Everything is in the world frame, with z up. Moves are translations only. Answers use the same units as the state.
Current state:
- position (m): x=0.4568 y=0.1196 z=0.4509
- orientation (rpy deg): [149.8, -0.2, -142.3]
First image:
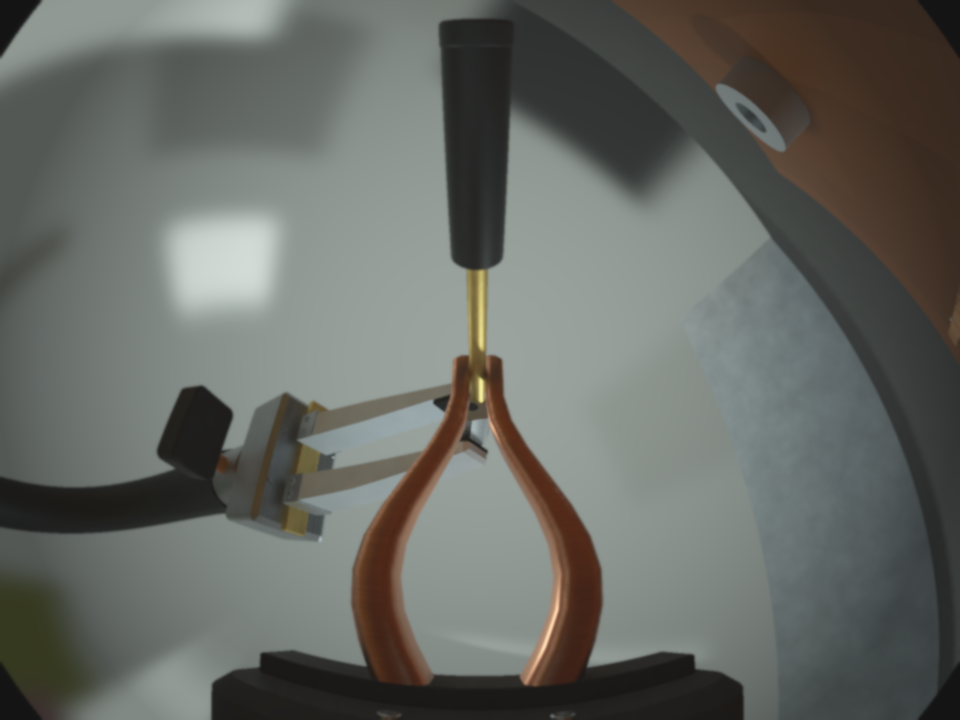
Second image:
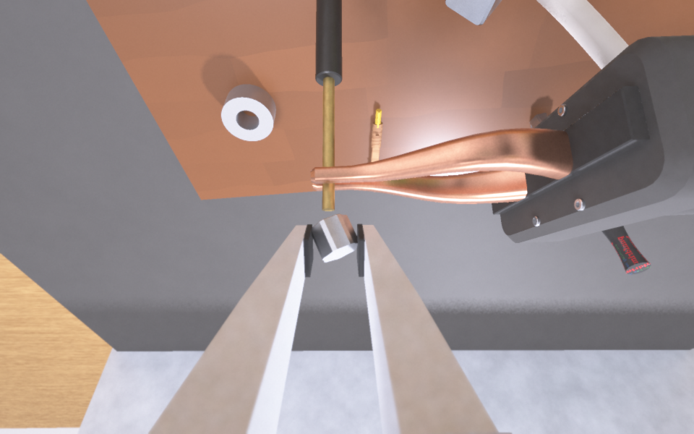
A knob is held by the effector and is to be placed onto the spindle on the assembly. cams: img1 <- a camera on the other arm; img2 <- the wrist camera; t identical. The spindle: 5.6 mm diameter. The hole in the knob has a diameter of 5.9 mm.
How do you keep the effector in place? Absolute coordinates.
x=0.4568 y=0.1196 z=0.4509
